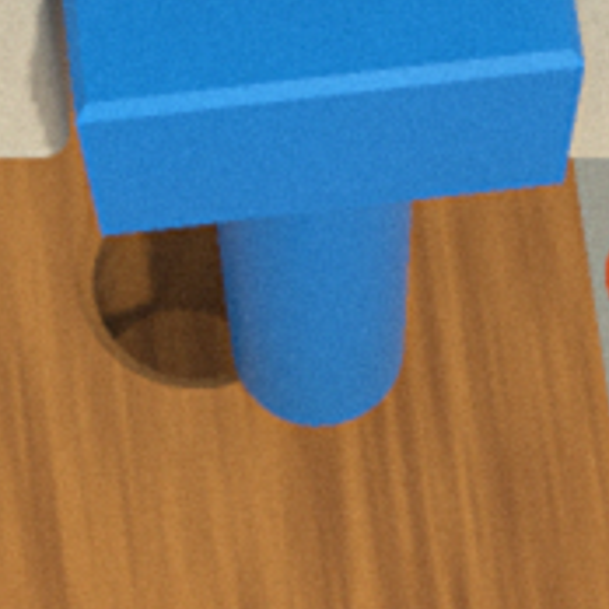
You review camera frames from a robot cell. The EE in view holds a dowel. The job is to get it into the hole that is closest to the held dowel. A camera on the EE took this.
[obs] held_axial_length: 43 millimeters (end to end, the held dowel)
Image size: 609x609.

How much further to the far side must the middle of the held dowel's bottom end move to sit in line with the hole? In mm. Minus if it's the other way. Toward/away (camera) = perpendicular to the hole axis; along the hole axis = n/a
4.3
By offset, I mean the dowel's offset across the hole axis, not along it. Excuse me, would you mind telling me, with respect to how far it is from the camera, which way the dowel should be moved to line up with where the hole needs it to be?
Farther from the camera
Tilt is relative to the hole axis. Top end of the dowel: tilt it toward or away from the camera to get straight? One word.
toward
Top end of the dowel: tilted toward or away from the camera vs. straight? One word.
away
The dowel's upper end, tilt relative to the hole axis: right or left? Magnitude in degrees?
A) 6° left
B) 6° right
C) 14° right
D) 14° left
A
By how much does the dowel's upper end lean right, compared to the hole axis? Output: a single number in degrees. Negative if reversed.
-6
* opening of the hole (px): (193, 276)
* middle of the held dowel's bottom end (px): (318, 345)
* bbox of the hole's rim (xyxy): [92, 181, 294, 372]
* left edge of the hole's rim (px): (93, 260)
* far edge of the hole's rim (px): (207, 182)
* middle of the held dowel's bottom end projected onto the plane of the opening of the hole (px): (314, 363)
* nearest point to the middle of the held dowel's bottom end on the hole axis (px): (195, 256)
